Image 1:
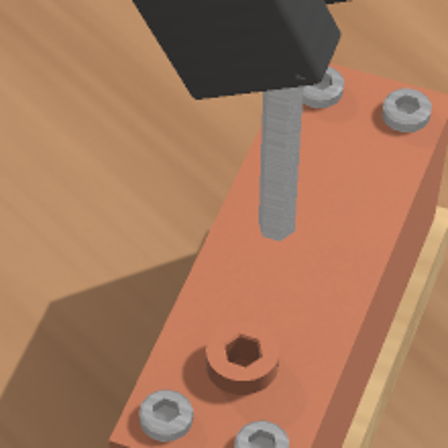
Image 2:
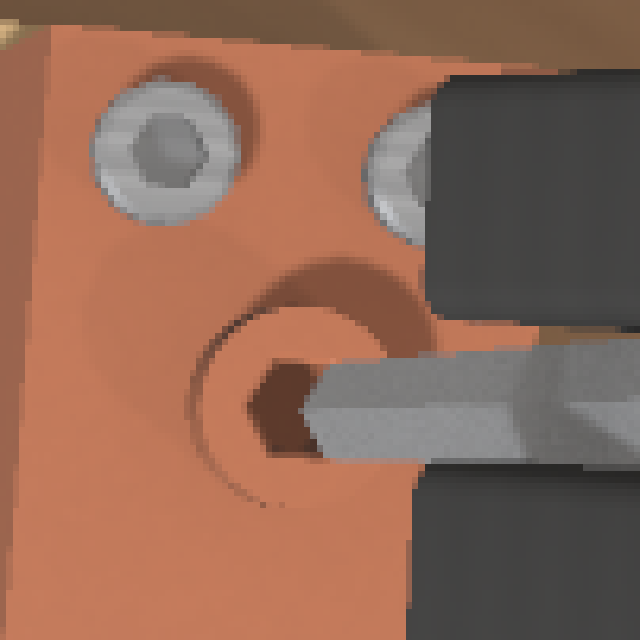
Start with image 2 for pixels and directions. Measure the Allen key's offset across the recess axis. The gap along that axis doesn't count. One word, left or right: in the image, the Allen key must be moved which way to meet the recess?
right

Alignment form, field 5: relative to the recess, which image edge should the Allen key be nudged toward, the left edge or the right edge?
Right edge
